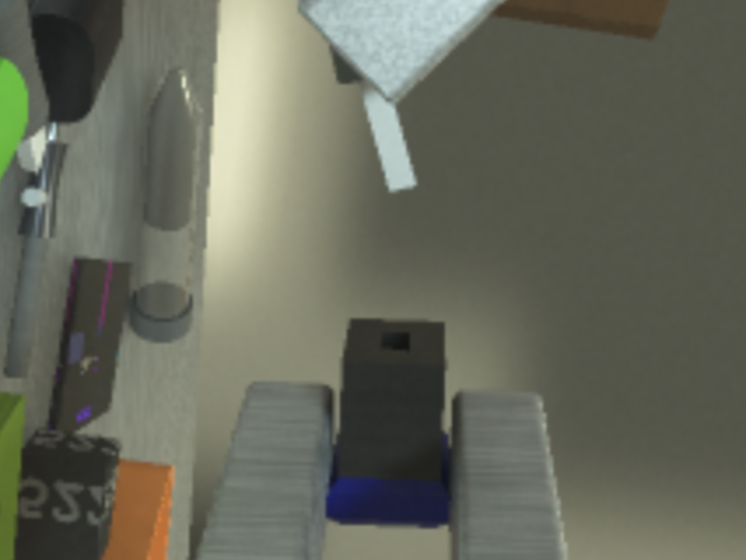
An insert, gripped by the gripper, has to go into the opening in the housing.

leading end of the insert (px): (401, 183)
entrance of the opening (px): (395, 340)
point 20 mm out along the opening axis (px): (400, 206)
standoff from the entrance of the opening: 23 mm
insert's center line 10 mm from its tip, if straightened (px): (404, 113)
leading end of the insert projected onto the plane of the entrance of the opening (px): (396, 340)
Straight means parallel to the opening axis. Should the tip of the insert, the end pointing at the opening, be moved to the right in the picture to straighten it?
No
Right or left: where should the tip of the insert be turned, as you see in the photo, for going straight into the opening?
left
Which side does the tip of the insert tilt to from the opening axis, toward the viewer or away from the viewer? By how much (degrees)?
0°
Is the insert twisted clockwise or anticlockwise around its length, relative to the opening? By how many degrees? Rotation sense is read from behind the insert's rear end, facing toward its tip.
Can't tell exactly from this view: probably between 2° clockwise and 28° anticlockwise. I'd look again from closer, or from another side.
